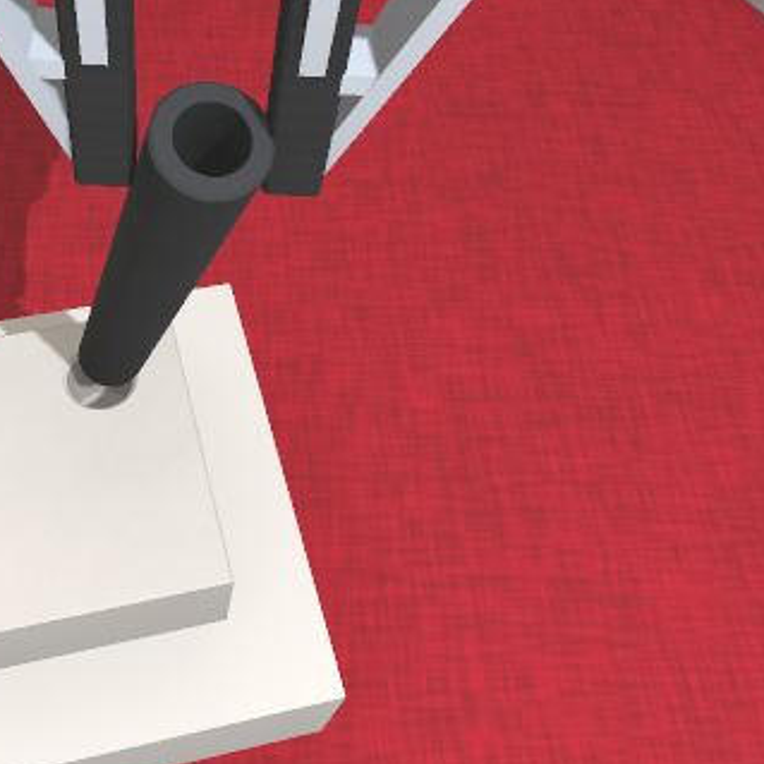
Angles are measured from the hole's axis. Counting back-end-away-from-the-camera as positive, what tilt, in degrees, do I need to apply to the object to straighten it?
19 degrees
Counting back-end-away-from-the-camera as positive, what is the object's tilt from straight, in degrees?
-19 degrees
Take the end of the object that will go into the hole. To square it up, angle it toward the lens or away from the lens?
Toward the lens
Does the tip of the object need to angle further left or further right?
Further right
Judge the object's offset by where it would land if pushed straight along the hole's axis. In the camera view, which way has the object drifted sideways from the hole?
To the right
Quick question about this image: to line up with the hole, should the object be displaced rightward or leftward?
It should be displaced leftward.
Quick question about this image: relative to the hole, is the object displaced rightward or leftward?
It's displaced rightward.
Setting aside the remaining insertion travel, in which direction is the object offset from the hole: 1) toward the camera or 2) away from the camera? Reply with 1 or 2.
2
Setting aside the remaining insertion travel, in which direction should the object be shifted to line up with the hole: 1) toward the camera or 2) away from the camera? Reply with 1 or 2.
1
